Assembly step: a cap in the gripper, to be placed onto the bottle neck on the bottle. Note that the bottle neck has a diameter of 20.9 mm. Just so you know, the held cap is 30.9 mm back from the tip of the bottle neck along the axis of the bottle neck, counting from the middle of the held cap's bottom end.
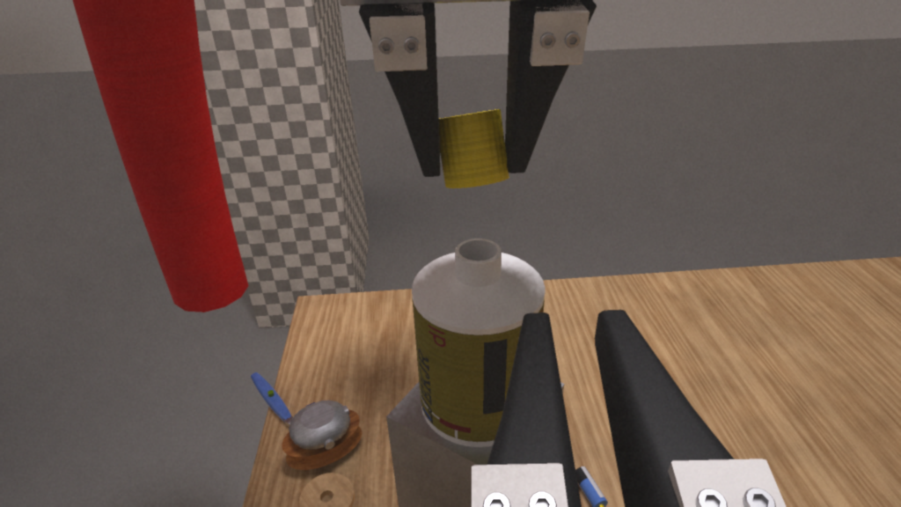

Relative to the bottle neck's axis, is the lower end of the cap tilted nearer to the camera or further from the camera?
nearer
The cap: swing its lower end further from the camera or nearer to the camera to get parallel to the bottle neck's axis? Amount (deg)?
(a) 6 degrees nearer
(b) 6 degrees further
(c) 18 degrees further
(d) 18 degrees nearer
c
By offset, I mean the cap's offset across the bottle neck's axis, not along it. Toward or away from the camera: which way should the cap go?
Toward the camera
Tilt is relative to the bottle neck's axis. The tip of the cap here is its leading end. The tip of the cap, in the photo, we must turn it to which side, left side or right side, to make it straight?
left
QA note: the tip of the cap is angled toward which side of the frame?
Right
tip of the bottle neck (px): (478, 250)
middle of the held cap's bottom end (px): (477, 182)
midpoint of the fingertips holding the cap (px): (473, 167)
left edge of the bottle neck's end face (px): (455, 250)
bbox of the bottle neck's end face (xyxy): [455, 238, 500, 262]
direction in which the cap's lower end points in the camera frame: [0.15, 0.95, 0.27]
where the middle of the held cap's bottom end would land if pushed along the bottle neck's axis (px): (477, 244)
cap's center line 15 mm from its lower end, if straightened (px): (477, 148)
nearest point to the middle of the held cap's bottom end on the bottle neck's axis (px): (478, 187)
